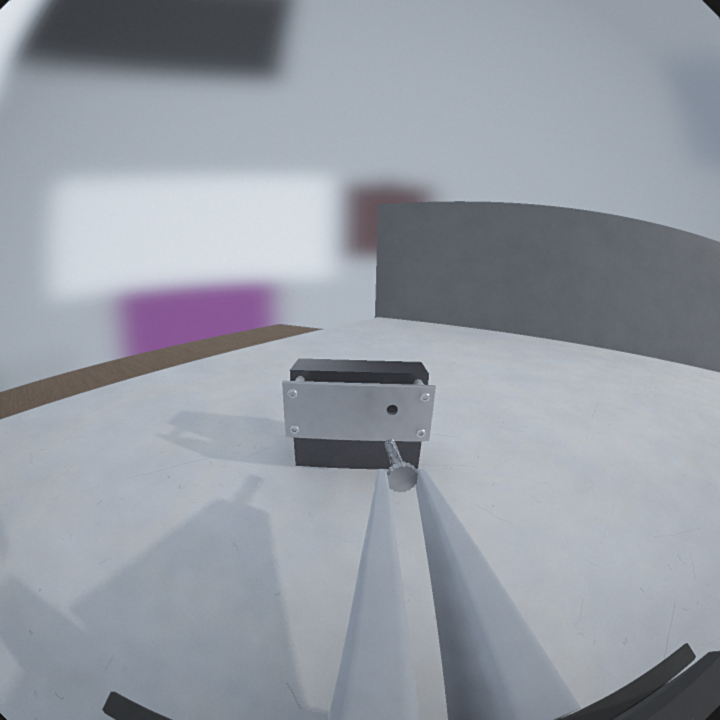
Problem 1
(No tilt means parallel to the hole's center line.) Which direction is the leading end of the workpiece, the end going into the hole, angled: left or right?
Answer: left
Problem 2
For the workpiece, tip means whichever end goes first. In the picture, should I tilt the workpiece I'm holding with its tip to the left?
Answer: No
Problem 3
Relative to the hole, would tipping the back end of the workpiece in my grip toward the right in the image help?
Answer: No
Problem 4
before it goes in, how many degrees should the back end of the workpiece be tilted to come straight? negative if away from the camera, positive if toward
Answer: -4°
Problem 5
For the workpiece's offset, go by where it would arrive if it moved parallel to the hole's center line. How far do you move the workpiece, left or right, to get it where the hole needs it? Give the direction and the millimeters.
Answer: 3.9 mm right
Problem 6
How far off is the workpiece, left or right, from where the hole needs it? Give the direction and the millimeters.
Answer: 3.9 mm left
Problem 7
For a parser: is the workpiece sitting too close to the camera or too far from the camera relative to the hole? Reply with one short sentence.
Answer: It is too far from the camera.
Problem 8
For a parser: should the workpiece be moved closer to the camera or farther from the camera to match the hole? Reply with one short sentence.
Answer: It should be moved closer to the camera.
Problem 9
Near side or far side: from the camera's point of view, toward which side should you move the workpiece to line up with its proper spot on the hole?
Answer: Near side
